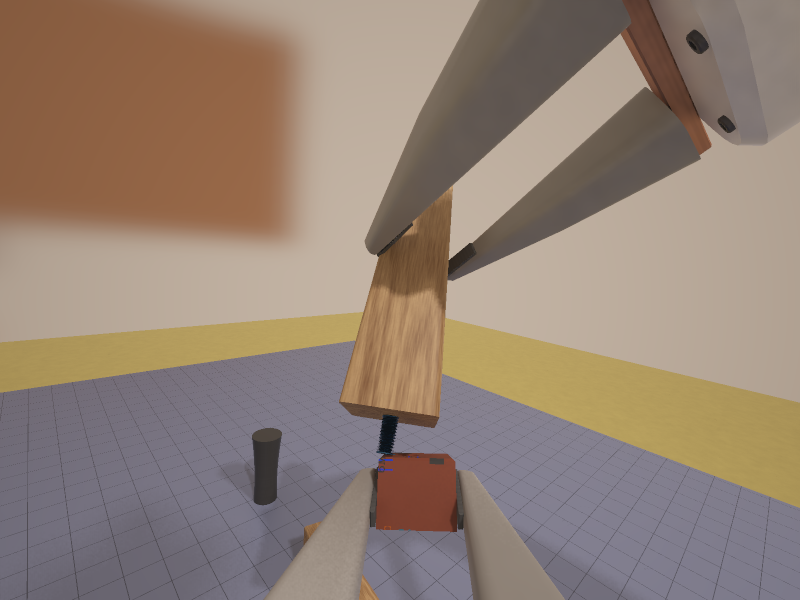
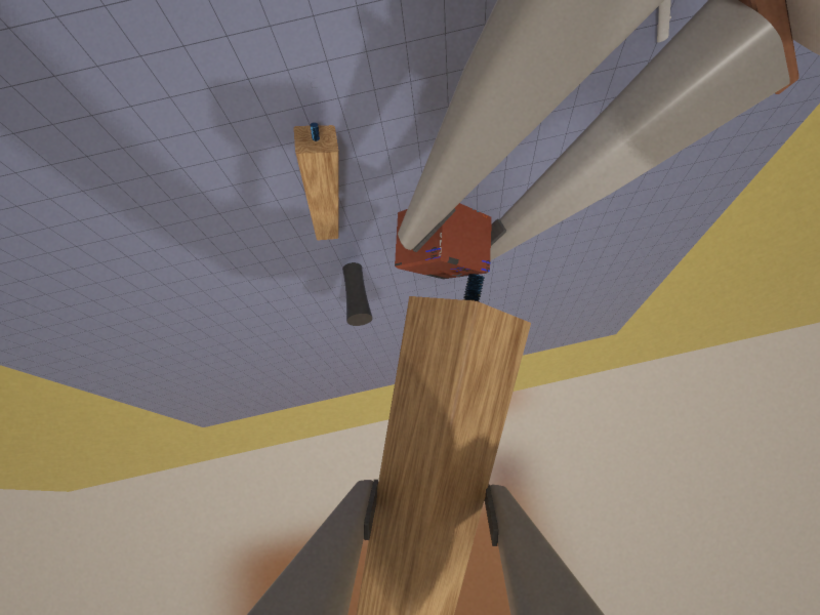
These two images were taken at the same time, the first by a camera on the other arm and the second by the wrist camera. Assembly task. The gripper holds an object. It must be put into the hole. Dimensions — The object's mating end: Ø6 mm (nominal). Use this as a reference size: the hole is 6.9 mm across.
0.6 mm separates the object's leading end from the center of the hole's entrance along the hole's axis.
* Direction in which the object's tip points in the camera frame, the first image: [-0.15, 0.90, -0.42]
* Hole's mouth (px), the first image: (407, 455)
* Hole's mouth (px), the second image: (448, 272)
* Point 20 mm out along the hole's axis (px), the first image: (407, 394)
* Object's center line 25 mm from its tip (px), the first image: (396, 378)
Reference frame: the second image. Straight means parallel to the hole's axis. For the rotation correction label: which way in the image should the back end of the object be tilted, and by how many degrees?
Right, 10°
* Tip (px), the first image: (384, 454)
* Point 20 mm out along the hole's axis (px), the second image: (446, 330)
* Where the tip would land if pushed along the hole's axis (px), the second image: (476, 274)
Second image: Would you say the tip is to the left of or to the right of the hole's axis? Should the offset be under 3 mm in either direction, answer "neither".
Right
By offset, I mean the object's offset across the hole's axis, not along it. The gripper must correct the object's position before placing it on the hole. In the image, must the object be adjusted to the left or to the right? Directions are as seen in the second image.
To the left
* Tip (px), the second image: (476, 275)
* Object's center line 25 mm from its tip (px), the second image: (461, 346)
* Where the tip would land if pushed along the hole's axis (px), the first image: (384, 456)
